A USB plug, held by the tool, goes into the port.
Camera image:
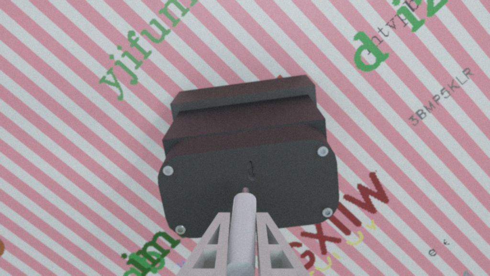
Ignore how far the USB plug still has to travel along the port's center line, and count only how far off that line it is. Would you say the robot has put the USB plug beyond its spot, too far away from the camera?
Yes
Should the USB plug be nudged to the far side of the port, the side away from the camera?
No
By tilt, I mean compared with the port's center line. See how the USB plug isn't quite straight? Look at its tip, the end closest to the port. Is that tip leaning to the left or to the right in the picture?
Right
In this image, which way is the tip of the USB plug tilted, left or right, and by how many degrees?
Right, 2.1 degrees
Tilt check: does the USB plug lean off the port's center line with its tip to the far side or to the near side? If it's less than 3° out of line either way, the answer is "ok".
ok
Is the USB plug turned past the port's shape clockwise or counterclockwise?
clockwise
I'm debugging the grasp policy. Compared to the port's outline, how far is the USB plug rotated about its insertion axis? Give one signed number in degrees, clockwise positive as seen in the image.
7.7°
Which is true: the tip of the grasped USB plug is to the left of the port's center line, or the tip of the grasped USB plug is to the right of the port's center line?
left
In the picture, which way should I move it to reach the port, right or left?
right
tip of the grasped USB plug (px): [245, 197]
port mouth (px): [251, 170]
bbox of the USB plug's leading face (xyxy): [242, 187, 249, 207]
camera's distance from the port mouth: 16.5 cm
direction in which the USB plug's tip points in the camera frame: [0.04, -0.34, 0.94]
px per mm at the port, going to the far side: 2.3
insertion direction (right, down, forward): [0.00, -0.32, 0.95]
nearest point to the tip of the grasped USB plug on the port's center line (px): [252, 189]
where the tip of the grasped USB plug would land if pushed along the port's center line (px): [245, 178]
